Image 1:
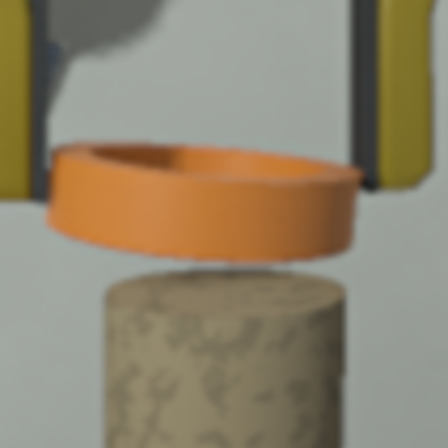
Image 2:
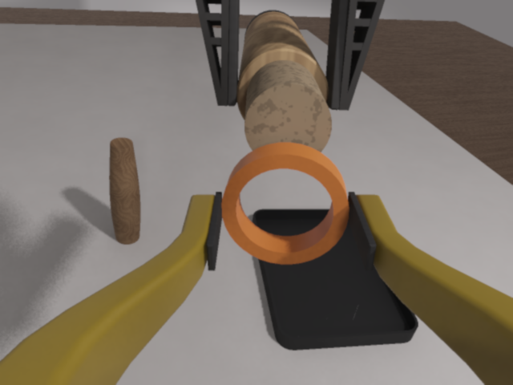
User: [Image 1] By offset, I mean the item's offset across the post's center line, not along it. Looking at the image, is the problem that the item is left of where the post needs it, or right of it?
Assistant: It's left of it.
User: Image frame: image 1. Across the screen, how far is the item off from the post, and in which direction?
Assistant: 2.6 mm to the left
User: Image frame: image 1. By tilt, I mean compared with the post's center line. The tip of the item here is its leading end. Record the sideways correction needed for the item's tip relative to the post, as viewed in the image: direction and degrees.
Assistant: Right, 5°
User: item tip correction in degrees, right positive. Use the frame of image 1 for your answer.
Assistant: 5
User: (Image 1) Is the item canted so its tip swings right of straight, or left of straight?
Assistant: Left
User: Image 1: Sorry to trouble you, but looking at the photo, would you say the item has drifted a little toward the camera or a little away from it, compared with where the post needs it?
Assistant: away
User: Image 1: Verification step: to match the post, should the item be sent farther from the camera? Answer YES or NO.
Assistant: NO
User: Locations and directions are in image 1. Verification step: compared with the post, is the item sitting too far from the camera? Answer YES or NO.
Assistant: YES
